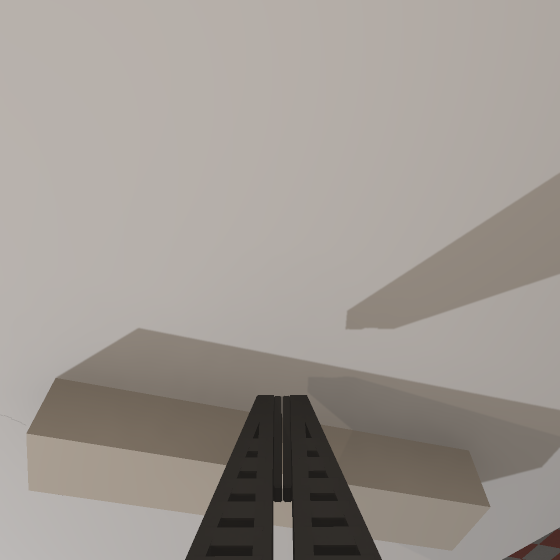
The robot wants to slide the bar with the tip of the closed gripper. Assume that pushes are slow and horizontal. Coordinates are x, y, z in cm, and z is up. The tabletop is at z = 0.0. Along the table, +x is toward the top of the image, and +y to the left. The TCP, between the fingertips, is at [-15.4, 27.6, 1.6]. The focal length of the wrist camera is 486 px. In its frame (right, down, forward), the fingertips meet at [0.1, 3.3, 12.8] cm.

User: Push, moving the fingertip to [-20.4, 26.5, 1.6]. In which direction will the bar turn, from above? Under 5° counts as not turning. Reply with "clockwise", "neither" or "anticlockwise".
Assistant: clockwise

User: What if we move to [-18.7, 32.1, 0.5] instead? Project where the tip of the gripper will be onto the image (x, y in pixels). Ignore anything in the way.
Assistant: [138, 448]

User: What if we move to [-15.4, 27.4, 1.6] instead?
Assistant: [288, 403]
